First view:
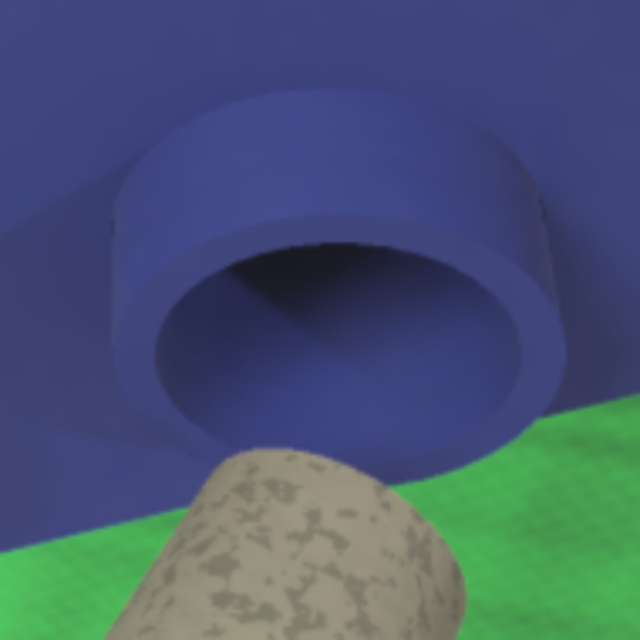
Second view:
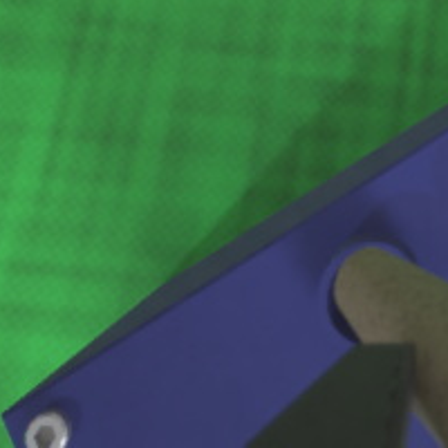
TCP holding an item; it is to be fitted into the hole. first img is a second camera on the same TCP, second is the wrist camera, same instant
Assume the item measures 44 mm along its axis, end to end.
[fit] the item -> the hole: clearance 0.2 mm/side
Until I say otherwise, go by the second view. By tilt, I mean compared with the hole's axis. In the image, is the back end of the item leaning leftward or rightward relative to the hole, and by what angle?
Rightward, 24°
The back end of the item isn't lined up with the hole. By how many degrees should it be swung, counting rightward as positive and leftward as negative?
-24°
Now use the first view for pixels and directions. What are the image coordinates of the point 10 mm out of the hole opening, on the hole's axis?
(359, 624)
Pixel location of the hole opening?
(335, 359)
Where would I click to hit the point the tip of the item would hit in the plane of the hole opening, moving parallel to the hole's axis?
(321, 421)
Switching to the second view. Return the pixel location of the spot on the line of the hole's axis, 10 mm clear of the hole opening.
(362, 324)
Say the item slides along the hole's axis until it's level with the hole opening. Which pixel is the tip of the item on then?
(370, 271)
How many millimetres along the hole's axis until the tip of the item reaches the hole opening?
5.1 mm
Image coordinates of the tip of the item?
(367, 283)
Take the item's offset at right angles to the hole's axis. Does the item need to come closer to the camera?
No.
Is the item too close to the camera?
Yes.
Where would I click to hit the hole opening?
(369, 298)
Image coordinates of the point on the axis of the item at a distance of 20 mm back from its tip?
(429, 337)
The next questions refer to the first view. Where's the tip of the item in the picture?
(331, 550)
